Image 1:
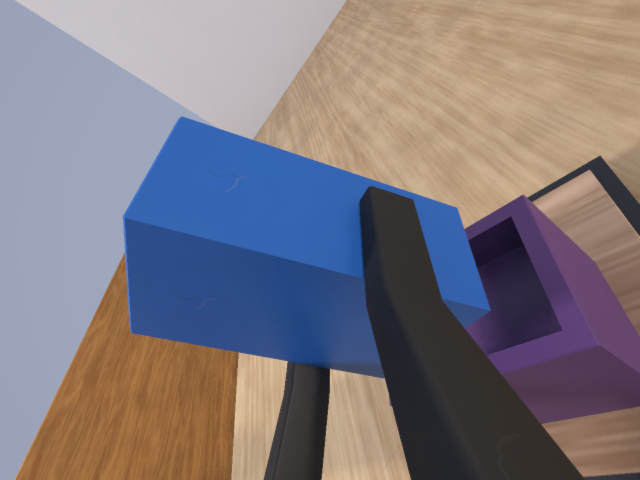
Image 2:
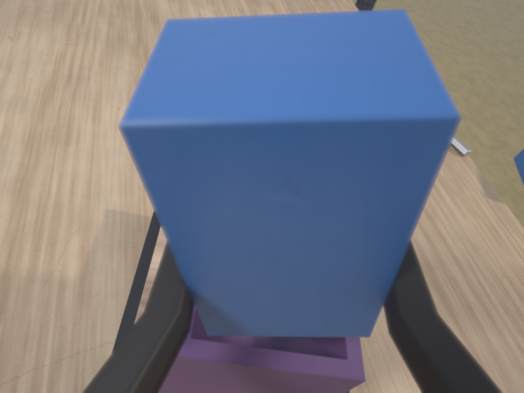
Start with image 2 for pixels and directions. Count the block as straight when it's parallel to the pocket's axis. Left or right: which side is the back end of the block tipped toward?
Left

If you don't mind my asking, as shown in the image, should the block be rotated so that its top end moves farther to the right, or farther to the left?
Its top end should move 18° farther to the right.

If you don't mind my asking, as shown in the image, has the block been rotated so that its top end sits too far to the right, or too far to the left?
Its top end sits 18° too far to the left.

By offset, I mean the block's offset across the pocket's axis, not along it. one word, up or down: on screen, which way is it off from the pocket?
down

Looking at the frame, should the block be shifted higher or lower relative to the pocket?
Higher
